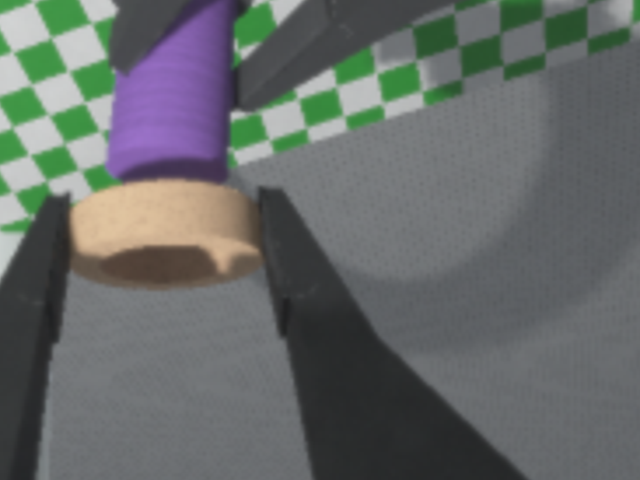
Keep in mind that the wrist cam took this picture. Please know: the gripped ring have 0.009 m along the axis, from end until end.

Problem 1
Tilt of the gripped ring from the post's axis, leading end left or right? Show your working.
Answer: Leading end at (164, 215)
10 mm back along its center line: (166, 271)
If it were straight, that would be at (160, 271)
The difference has a component of 6.1 px right
At about 5.91 px/mm, that's 6.1 / 5.91 = 1.0 mm
Its rear end leans asin(1.0 / 10) = 6° that way, so its leading end points left
=> Left

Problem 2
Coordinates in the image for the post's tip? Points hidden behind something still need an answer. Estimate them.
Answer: (166, 171)

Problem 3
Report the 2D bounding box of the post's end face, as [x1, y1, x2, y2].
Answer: [105, 145, 228, 193]

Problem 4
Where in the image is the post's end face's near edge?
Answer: (168, 146)

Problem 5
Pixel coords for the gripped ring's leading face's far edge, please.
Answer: (162, 245)

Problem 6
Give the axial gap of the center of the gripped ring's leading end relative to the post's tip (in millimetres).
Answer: 8.5 mm

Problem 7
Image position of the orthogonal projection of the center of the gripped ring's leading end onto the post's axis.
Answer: (163, 216)

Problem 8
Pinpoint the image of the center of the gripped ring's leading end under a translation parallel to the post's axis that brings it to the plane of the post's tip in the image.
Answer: (167, 170)
